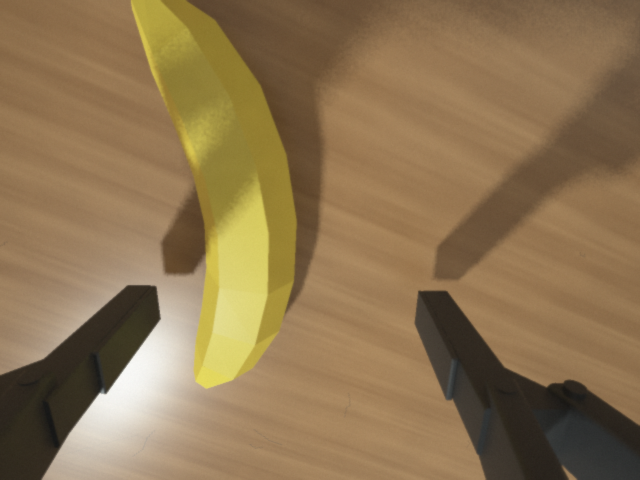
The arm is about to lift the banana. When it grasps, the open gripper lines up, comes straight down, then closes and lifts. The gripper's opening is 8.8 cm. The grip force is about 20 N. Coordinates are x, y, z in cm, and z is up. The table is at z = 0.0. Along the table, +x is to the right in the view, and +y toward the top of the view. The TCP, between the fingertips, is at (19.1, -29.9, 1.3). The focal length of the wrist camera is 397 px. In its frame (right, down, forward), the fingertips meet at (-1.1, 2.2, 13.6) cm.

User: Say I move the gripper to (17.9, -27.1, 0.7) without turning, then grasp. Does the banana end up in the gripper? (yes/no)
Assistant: yes
